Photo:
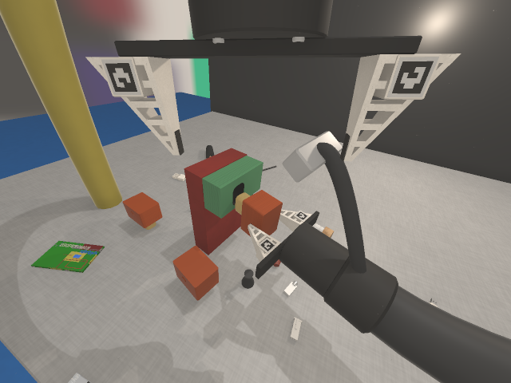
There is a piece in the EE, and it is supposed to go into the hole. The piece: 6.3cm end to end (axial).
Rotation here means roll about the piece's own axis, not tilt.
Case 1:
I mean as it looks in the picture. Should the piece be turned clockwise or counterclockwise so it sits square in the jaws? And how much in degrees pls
0°

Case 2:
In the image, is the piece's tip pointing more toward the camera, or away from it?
away
